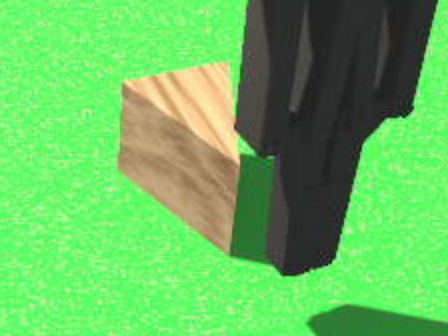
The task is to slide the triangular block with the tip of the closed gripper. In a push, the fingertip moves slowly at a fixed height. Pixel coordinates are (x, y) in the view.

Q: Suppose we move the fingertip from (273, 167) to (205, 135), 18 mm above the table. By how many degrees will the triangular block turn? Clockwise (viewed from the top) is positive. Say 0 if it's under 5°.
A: -20

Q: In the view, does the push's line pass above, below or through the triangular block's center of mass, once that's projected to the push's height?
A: Above it

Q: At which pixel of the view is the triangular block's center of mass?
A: (191, 146)

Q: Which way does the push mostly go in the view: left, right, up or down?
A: left
